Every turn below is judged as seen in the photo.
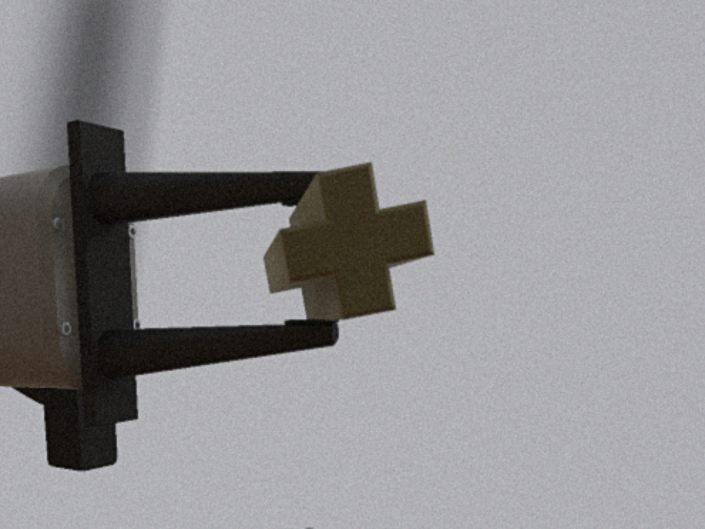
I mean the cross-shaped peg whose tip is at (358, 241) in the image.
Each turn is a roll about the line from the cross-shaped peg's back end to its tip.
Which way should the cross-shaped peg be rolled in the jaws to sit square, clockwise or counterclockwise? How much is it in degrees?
8.8° clockwise
